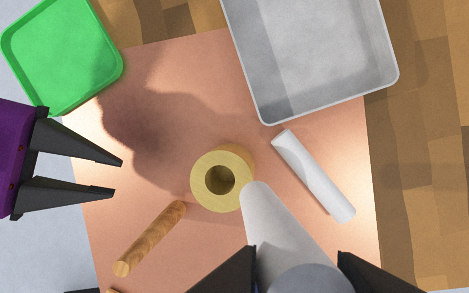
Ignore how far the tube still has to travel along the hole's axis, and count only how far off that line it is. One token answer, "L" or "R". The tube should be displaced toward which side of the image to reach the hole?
L
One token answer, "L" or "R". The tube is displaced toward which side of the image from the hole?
R
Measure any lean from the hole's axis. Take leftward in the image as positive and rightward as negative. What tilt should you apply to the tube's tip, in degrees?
-6°
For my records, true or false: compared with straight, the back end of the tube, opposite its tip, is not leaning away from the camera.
True
